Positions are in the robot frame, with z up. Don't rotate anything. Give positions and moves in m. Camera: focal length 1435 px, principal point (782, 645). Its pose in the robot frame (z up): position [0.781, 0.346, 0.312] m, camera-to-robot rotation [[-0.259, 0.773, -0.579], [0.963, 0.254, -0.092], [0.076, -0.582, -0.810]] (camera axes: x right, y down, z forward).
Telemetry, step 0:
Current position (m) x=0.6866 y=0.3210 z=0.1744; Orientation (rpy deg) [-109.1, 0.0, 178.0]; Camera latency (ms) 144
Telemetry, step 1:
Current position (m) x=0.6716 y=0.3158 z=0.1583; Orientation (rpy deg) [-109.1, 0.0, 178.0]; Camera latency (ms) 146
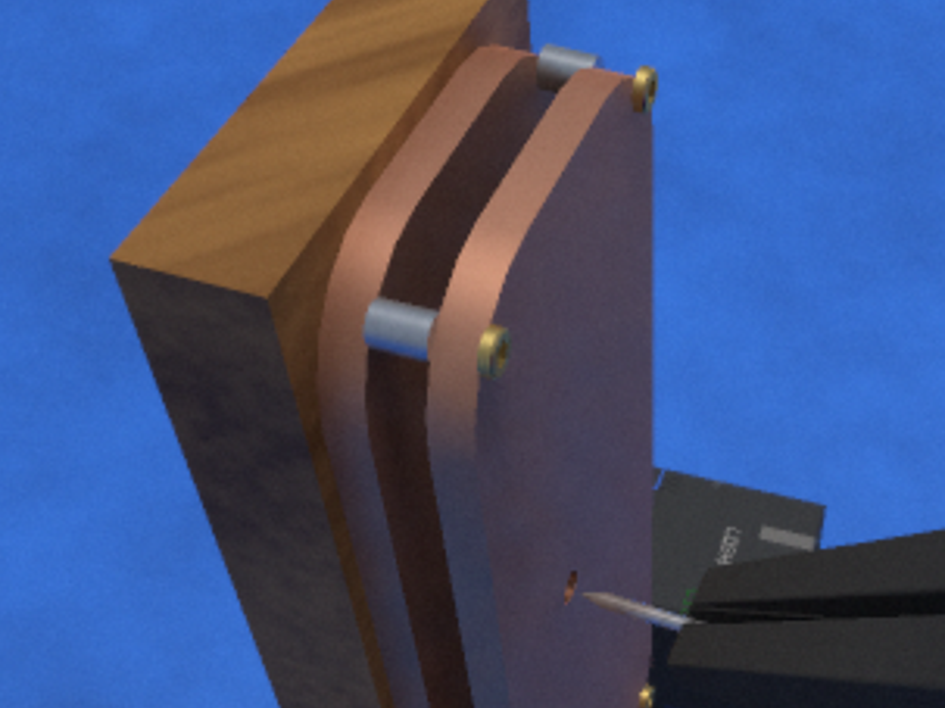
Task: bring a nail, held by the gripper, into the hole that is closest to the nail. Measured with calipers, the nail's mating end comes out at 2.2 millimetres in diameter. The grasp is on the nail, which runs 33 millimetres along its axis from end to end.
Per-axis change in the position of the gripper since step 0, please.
x=-0.0150 y=-0.0052 z=-0.0161

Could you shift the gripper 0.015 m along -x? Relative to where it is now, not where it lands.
x=-0.0150 y=0.0000 z=0.0000

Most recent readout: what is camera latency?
146 ms
